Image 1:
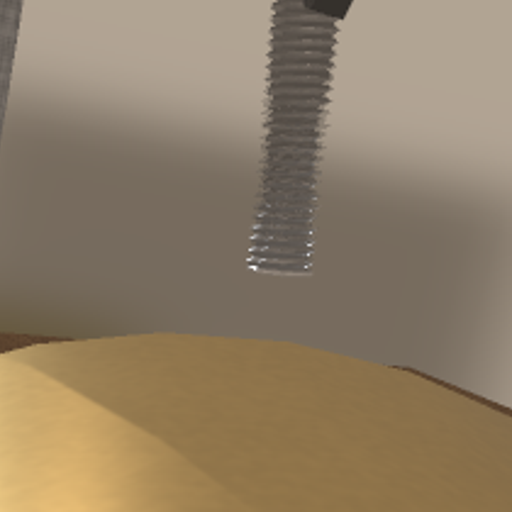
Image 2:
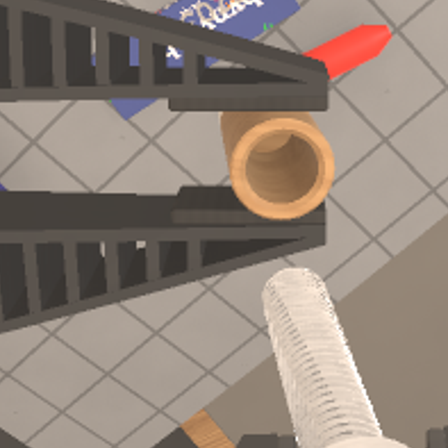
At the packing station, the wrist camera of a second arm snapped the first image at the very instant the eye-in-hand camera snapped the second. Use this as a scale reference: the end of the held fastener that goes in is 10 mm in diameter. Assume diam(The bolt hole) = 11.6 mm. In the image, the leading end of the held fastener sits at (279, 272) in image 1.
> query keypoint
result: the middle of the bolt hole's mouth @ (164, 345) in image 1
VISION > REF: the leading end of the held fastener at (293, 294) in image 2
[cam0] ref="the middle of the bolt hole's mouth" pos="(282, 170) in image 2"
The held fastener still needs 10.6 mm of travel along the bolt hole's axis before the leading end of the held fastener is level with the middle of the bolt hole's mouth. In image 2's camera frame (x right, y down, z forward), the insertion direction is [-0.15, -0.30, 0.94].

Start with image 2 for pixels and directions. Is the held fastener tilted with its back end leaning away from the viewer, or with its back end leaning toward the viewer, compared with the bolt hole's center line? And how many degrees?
Away, 4.4°
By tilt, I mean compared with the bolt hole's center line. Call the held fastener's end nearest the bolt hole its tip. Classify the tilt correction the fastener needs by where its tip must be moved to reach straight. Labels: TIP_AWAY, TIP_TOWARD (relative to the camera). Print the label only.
TIP_AWAY
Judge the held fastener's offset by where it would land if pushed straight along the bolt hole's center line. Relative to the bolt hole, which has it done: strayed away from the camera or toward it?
away
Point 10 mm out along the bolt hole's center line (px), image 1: (165, 276)
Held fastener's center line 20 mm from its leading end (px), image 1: (293, 131)
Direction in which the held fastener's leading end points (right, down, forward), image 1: [-0.08, 0.98, 0.19]
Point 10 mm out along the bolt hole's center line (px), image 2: (290, 189)
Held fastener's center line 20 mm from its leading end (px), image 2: (316, 365)
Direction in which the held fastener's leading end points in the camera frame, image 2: [-0.17, -0.36, 0.92]
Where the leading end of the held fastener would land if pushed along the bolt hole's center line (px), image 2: (285, 267)
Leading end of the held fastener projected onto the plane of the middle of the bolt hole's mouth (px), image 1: (277, 345)
